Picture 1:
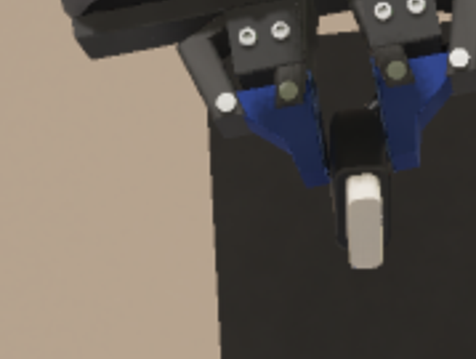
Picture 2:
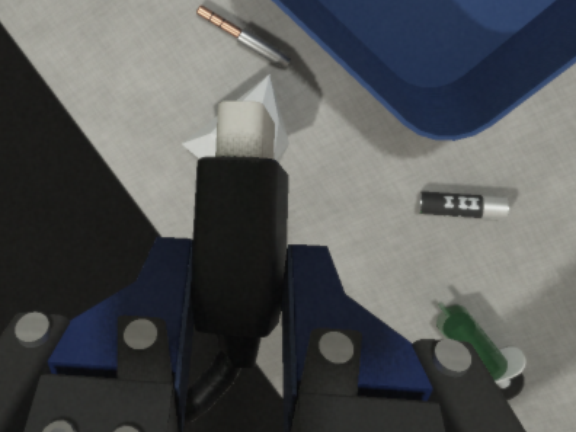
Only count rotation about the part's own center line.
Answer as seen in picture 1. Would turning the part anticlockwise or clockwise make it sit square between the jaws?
anticlockwise
